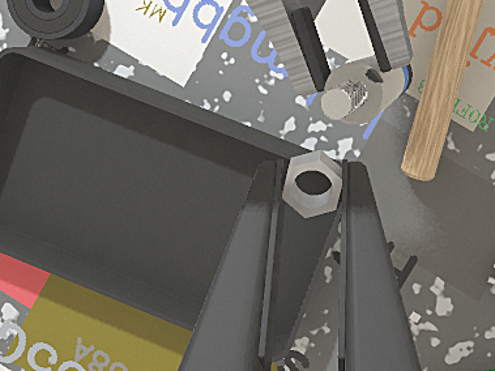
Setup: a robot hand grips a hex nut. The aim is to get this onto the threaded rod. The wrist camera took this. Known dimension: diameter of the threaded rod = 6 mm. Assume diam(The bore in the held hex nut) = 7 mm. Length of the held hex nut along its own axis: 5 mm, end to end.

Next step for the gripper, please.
Tilt the hex nut's tail end 11° left and 9° toward the top of the picture, pivoting on its leading end. Move the hex nut 3.6 mm right and 13.1 mm toward the top of the picture. Then slide it straight on.
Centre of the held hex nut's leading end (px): (314, 177)
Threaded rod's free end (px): (335, 104)
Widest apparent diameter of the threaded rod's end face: 32 px
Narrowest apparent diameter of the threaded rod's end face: 31 px
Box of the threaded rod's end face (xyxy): [320, 88, 351, 120]
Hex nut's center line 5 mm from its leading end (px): (312, 189)
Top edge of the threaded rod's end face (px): (335, 87)
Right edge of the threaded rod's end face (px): (351, 104)
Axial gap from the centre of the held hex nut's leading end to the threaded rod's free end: 1.7 mm
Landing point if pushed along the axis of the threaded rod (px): (316, 175)
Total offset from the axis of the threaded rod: 13.6 mm
